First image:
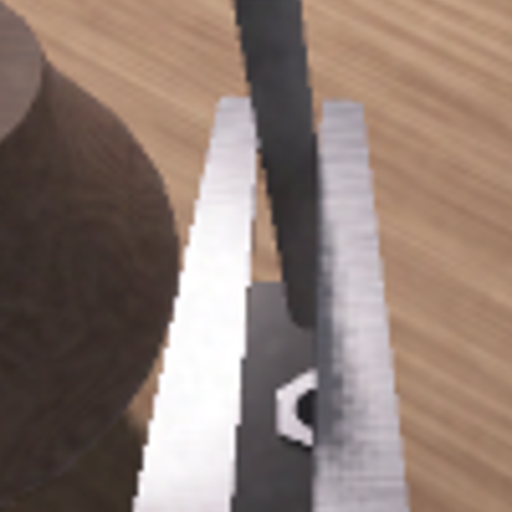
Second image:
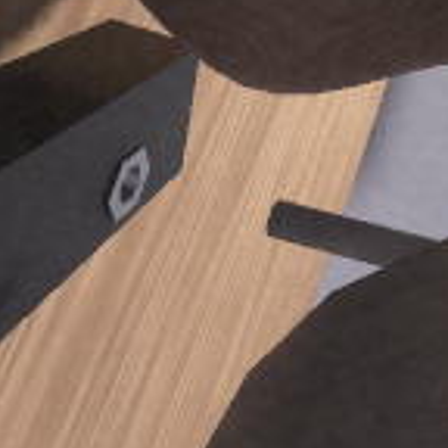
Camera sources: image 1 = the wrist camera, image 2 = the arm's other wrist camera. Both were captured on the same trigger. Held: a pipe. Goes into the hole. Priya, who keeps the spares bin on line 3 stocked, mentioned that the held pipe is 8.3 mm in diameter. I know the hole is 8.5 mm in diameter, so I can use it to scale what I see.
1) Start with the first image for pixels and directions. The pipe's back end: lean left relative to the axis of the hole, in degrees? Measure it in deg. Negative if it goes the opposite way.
6

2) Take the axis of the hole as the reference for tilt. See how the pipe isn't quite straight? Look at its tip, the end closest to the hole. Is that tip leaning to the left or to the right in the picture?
Right

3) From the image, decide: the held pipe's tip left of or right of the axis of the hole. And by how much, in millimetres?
Left, 2.3 mm

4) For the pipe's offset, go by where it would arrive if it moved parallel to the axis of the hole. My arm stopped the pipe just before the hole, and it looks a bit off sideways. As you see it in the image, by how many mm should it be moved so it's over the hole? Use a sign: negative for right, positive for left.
-2.3 mm

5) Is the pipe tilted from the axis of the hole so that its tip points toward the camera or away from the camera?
Away

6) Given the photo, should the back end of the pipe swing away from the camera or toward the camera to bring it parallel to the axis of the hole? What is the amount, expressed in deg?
Away, 8°
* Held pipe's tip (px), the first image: x=312, y=308
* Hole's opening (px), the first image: x=316, y=408
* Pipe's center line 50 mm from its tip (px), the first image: x=287, y=138
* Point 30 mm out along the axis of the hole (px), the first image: x=324, y=316
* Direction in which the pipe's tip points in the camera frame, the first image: [0.04, 0.67, 0.74]
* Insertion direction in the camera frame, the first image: [-0.07, 0.76, 0.64]
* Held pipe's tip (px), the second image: x=275, y=218
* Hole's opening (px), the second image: x=130, y=184
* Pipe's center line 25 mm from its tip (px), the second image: x=386, y=247
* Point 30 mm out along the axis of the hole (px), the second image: x=263, y=225
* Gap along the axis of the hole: 31.9 mm
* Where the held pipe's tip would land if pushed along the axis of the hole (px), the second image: x=132, y=174
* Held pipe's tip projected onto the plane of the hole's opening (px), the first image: x=304, y=407
